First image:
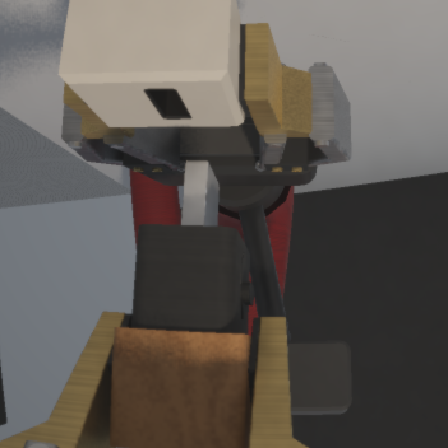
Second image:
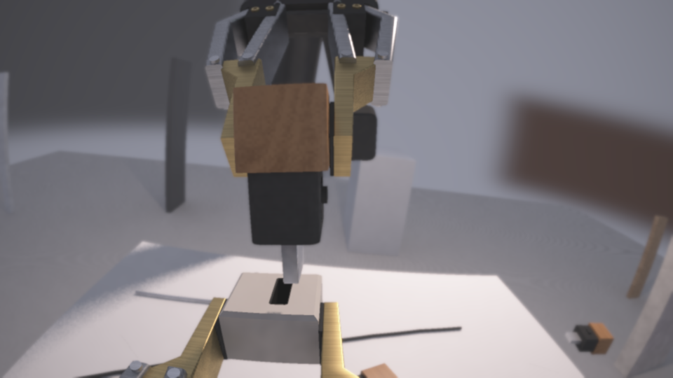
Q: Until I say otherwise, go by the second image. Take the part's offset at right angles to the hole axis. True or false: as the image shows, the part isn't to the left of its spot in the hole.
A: True

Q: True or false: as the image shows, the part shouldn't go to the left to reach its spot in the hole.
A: False

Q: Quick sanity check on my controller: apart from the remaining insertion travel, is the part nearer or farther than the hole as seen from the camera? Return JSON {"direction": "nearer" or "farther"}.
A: {"direction": "nearer"}

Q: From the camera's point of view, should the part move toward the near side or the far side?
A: Toward the far side.

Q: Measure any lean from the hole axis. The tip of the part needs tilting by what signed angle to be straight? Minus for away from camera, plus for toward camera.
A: -5°
